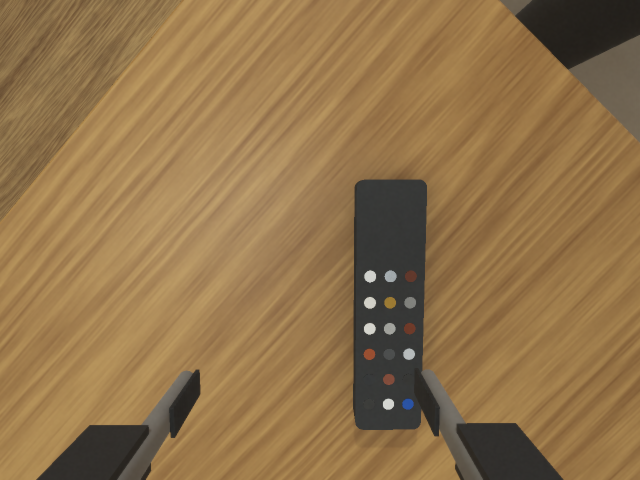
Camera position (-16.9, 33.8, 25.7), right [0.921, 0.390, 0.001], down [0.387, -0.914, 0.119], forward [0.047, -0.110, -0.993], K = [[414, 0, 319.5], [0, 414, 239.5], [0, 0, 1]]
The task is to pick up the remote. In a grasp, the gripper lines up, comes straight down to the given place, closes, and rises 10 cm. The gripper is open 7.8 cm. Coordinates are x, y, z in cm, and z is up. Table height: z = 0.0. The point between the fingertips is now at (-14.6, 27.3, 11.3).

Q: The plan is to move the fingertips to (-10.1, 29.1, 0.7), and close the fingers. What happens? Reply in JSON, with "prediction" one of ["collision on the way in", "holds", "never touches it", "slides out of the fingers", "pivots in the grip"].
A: {"prediction": "holds"}

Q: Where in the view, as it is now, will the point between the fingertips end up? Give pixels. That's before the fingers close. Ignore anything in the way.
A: (391, 303)

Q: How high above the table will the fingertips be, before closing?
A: 0.7 cm

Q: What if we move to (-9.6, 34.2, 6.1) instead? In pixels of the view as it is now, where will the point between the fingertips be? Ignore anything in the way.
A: (463, 242)

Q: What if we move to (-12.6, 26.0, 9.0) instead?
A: (341, 398)

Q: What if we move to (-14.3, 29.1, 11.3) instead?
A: (335, 339)
